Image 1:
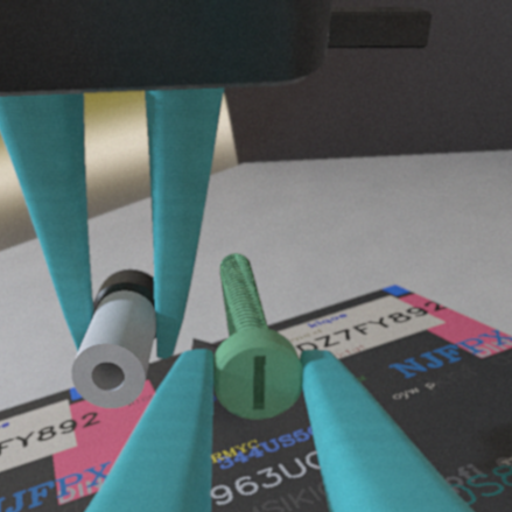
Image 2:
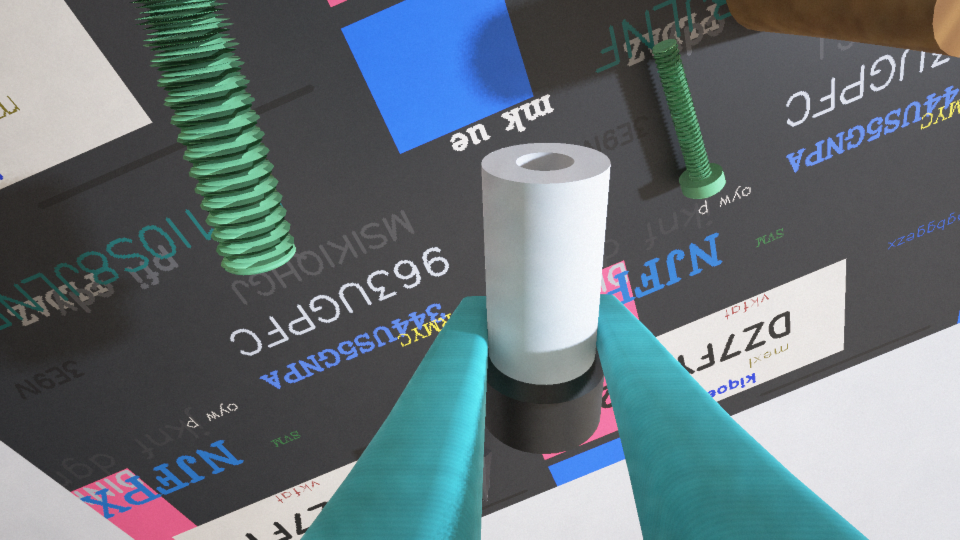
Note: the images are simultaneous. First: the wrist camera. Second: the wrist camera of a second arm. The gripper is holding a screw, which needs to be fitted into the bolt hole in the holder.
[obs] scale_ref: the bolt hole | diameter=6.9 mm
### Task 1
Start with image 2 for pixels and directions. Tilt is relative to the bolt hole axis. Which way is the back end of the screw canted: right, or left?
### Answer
It's canted left.

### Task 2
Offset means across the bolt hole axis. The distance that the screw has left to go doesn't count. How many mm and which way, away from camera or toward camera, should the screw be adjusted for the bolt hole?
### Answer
20 mm away from the camera.

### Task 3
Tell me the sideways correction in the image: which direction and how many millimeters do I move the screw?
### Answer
Right, 28 mm
